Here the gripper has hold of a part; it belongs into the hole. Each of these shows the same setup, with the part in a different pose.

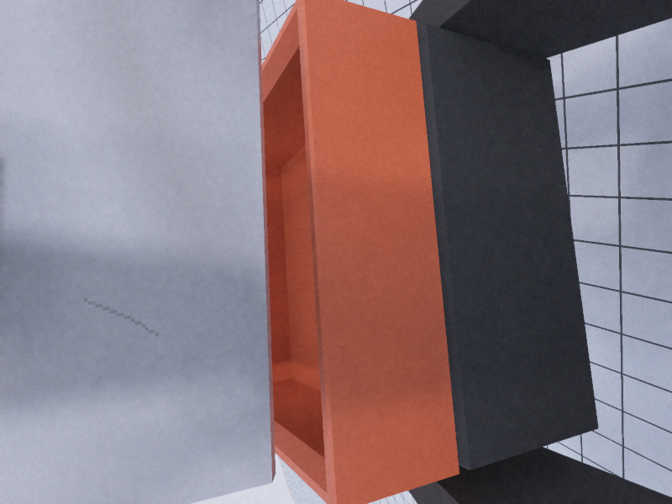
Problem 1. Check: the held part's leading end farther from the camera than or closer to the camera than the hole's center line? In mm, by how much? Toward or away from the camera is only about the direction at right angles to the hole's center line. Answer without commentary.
closer, 14 mm

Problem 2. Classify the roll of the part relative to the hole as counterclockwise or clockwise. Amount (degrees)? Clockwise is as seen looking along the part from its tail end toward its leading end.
0°

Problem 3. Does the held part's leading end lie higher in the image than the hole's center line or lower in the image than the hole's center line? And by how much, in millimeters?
higher, 2 mm

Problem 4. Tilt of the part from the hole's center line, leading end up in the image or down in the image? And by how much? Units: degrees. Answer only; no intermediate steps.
down, 1°

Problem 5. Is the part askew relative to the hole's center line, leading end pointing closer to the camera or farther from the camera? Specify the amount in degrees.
farther, 1°
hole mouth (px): x=249, y=261
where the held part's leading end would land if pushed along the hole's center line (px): x=271, y=250
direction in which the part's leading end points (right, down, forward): [0.89, 0.01, 0.45]

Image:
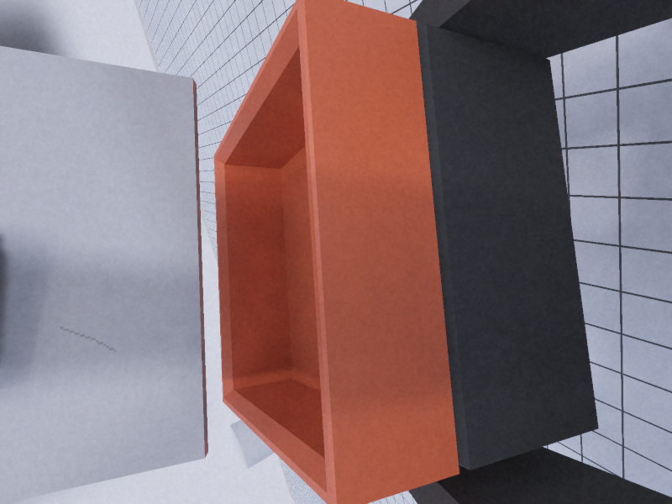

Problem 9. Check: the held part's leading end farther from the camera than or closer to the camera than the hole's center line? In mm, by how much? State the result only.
farther, 2 mm

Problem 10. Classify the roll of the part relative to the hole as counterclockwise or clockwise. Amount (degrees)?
0°

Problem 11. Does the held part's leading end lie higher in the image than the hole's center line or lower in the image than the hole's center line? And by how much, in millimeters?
lower, 2 mm

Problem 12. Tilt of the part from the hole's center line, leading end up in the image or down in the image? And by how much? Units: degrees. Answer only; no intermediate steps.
0°

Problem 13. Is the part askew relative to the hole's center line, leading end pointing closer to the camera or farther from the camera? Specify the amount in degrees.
0°
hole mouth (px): x=249, y=261
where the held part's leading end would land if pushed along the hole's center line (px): x=246, y=271
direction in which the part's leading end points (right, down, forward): [0.90, -0.01, 0.44]

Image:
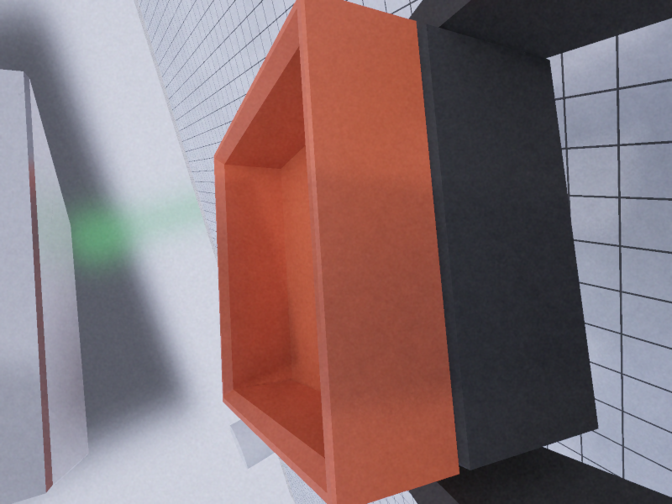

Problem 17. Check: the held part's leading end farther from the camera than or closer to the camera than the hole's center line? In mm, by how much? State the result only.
farther, 2 mm

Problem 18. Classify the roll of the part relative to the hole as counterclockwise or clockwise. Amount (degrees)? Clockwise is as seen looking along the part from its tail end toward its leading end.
counterclockwise, 12°

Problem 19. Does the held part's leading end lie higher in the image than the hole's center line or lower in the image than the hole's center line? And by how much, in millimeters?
lower, 6 mm

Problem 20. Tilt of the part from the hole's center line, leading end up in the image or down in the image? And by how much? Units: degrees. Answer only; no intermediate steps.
up, 5°

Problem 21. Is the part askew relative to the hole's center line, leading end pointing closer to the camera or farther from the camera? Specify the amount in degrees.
farther, 2°
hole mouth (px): x=249, y=261
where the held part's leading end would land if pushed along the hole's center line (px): x=247, y=293
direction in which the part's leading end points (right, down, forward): [0.87, -0.09, 0.48]

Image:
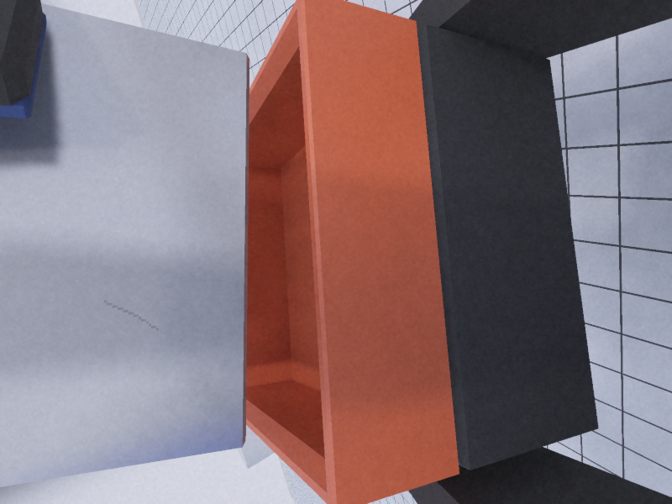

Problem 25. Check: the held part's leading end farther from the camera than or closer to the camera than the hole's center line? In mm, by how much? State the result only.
closer, 3 mm

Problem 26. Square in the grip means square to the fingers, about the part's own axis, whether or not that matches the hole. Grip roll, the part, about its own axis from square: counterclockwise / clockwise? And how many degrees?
clockwise, 29°

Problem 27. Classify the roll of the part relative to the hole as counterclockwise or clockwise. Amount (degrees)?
clockwise, 1°

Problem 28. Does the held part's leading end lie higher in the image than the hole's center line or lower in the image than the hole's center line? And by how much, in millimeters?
higher, 1 mm

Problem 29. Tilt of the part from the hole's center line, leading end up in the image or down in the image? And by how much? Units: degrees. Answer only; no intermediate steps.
down, 3°

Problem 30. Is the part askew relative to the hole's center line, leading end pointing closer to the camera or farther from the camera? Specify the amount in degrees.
closer, 1°
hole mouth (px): x=249, y=261
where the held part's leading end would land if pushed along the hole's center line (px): x=252, y=258
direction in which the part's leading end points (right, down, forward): [0.90, 0.04, 0.43]

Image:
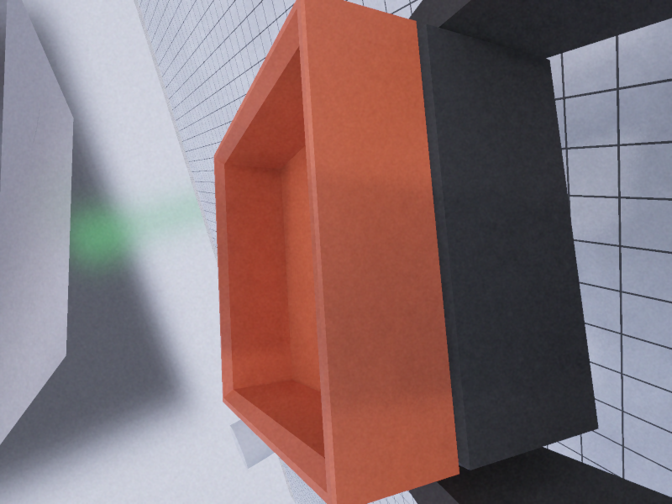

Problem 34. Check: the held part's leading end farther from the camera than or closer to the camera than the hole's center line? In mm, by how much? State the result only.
closer, 3 mm

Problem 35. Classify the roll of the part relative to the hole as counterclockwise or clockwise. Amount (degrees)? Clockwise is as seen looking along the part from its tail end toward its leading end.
clockwise, 6°

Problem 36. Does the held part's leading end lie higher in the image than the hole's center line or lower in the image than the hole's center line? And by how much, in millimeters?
higher, 6 mm

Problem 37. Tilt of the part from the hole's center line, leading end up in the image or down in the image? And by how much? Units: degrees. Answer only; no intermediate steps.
down, 2°

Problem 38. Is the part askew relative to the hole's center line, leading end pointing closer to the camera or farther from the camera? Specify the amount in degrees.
closer, 1°
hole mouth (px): x=249, y=261
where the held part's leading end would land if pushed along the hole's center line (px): x=252, y=229
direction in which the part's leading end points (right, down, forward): [0.90, 0.02, 0.43]

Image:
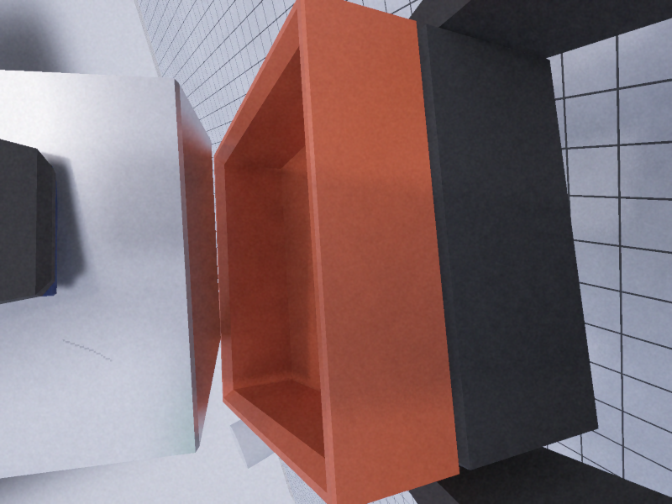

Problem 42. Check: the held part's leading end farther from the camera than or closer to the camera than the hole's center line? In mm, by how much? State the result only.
farther, 2 mm

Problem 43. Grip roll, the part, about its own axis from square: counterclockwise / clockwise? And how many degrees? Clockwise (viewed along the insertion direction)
clockwise, 13°

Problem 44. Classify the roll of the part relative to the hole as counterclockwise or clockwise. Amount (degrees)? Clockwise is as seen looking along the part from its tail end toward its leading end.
clockwise, 13°

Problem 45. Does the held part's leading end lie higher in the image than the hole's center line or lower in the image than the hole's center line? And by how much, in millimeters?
higher, 2 mm

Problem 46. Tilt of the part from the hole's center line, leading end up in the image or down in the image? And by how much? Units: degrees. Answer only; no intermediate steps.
up, 1°

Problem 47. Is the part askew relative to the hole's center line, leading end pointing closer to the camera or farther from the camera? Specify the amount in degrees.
closer, 14°
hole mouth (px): x=249, y=261
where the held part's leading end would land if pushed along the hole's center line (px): x=245, y=253
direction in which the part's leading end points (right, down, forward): [0.98, -0.04, 0.21]

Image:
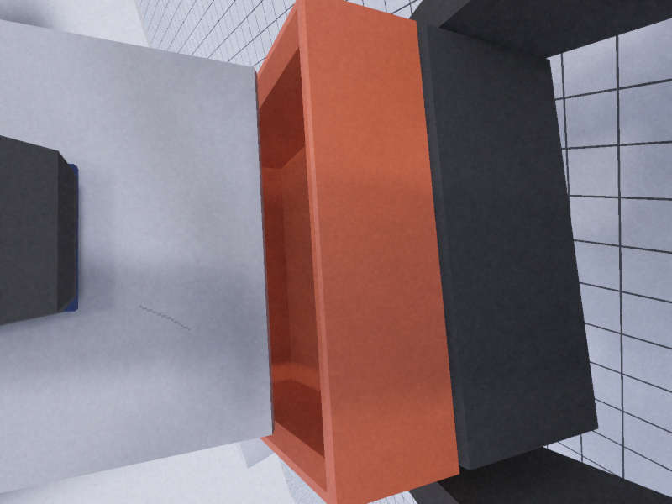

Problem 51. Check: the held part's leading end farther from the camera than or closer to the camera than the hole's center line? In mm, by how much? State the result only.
0 mm

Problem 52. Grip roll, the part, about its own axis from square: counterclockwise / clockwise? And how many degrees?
0°

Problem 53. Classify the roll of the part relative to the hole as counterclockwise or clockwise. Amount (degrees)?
0°

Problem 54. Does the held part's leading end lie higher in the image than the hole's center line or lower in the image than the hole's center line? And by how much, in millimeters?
0 mm

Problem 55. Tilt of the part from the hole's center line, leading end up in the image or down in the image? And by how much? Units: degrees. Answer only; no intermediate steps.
0°

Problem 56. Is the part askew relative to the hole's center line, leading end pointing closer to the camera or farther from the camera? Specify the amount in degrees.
0°
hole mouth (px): x=249, y=261
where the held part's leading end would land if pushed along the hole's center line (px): x=249, y=261
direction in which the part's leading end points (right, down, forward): [0.90, -0.01, 0.44]

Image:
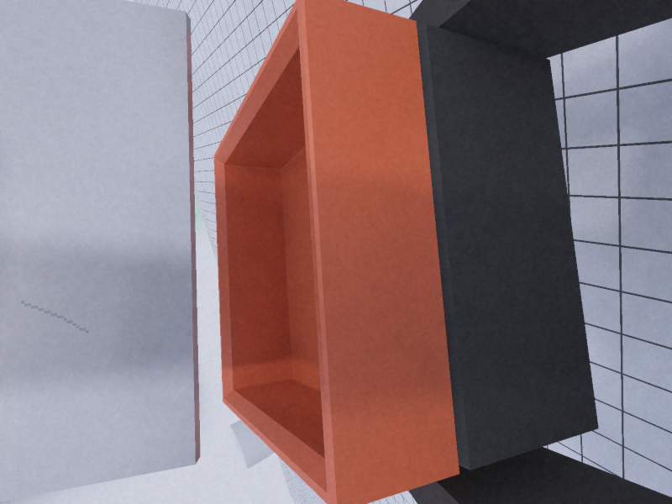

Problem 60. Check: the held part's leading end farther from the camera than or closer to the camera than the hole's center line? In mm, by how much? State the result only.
closer, 7 mm

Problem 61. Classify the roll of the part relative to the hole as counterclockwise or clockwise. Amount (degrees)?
0°

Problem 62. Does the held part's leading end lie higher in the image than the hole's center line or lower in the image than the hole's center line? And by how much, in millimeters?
higher, 2 mm

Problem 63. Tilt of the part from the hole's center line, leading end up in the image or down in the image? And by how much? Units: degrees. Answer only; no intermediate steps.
0°

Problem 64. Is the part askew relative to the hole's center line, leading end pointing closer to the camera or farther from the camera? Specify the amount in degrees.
closer, 5°
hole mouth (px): x=249, y=261
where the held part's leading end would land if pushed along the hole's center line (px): x=259, y=251
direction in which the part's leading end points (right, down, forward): [0.93, -0.01, 0.37]
